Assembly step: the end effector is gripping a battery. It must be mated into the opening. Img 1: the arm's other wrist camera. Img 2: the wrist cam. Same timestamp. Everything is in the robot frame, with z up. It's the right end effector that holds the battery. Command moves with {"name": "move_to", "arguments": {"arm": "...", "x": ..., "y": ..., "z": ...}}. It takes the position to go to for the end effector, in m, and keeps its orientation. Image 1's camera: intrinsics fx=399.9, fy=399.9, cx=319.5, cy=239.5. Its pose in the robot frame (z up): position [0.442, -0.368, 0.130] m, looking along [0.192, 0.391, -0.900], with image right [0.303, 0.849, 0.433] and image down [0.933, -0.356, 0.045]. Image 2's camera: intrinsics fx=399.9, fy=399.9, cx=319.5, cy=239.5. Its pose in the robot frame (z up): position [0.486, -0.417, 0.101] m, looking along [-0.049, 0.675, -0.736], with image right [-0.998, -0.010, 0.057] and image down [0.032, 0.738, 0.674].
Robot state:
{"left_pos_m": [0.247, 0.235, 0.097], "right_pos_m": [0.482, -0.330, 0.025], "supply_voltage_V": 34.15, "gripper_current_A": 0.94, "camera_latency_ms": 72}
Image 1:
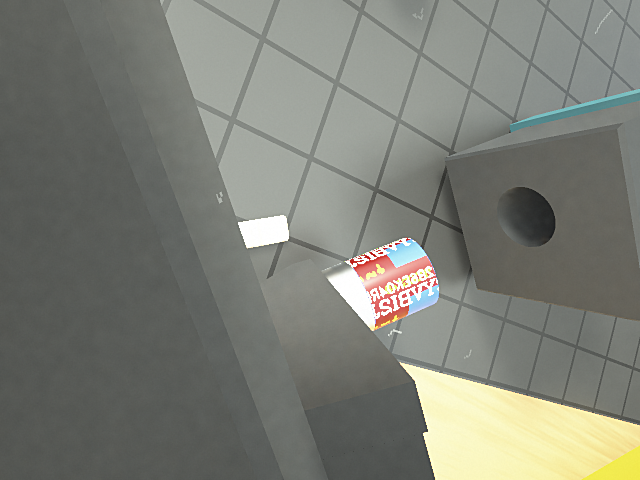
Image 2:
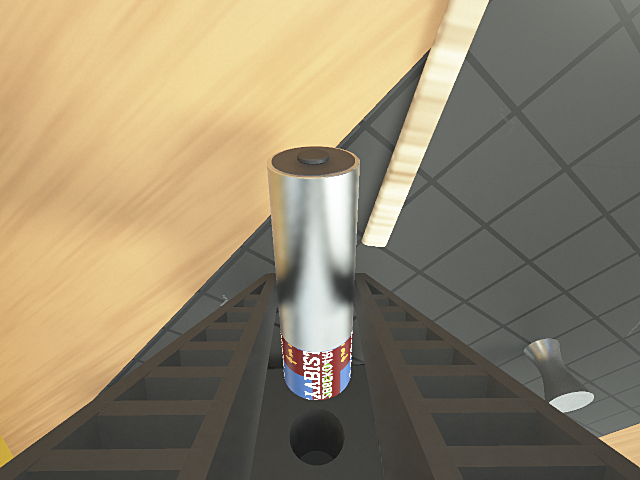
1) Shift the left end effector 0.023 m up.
{"name": "move_to", "arguments": {"arm": "left", "x": 0.247, "y": 0.235, "z": 0.120}}
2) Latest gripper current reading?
0.94 A
